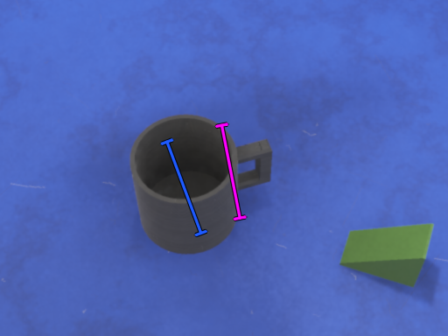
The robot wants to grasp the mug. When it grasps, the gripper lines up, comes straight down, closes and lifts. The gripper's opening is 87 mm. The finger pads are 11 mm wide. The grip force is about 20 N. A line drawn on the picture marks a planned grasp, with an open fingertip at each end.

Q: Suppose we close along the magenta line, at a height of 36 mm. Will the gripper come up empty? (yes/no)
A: no
